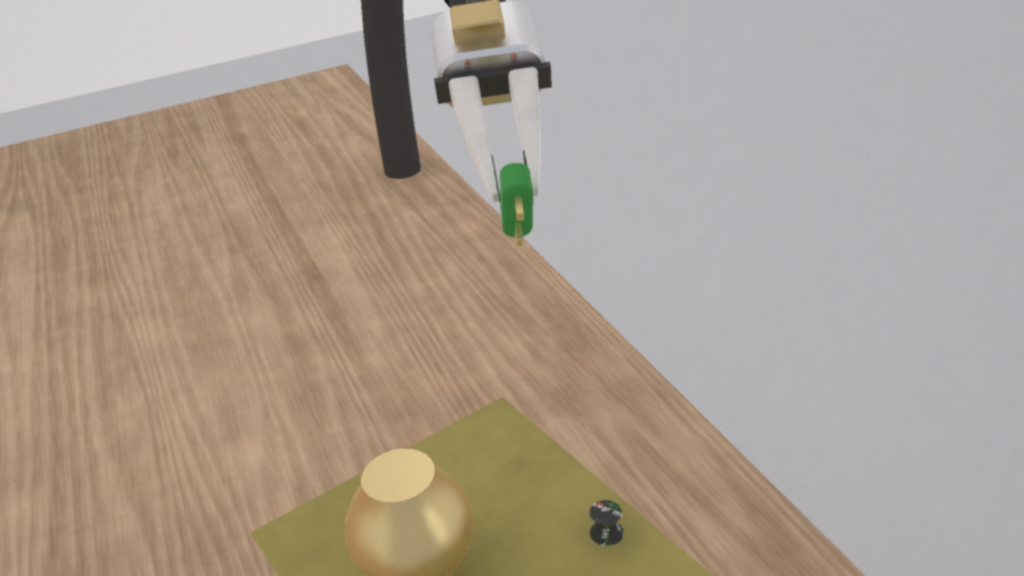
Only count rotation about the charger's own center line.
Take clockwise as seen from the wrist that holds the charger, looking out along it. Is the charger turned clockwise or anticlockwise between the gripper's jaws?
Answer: Anticlockwise
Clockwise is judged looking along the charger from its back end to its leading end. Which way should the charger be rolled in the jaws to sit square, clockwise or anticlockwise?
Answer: Clockwise
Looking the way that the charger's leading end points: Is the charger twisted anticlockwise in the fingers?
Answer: Yes
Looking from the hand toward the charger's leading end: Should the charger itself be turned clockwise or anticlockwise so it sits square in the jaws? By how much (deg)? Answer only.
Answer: Clockwise, 4.7 degrees
